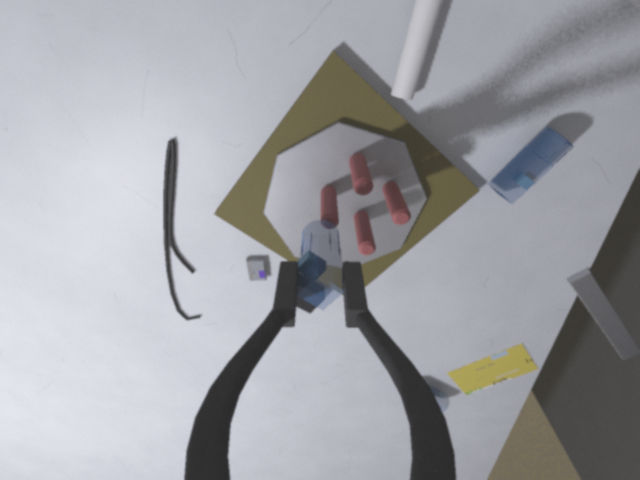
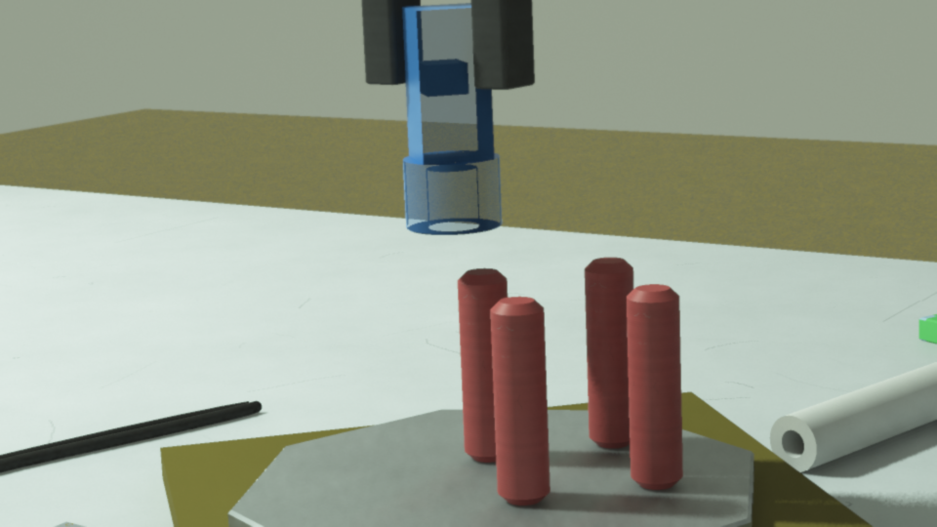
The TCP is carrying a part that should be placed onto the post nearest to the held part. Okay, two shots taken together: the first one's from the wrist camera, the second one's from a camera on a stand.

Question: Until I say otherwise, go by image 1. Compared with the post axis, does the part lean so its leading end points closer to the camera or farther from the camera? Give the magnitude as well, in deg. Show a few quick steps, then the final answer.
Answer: If it were straight, the part would be seen about 33° from end-on
It's seen about 33° from end-on
Its rear end leans 33 - 33 = 0°
Final answer: 0°
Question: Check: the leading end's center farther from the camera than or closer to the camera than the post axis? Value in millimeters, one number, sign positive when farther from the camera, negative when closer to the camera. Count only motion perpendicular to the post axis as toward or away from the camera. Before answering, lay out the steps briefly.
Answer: Image 1: leading end at [320, 235], post at [329, 223]
Image 2: leading end at [454, 226], post at [481, 271]
Let g be the gap along the axis, d the offset away from image 1's camera, and s the offset to the right in image 1
s ≈ -5.7 mm
In image 1 it looks 7.2 mm out along the axis: 0.51 g + 0.86 d + 0.02 s = 7.2
In image 2 it looks 10.6 mm out along the axis: 0.98 g - 0.17 d - 0.12 s = 10.6
Solving: g = 10.5 mm, d = 2.3 mm
Final answer: 2.3
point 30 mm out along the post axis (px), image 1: [331, 251]
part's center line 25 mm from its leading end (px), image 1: [320, 261]
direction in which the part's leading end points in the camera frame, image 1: [0.01, -0.56, 0.83]
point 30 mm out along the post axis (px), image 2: [476, 142]
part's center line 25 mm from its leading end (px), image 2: [449, 118]
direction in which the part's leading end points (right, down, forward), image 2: [0.04, 0.98, 0.20]
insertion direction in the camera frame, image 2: [0.04, 0.98, 0.20]
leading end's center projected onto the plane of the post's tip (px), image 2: [456, 271]
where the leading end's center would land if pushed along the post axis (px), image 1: [320, 226]
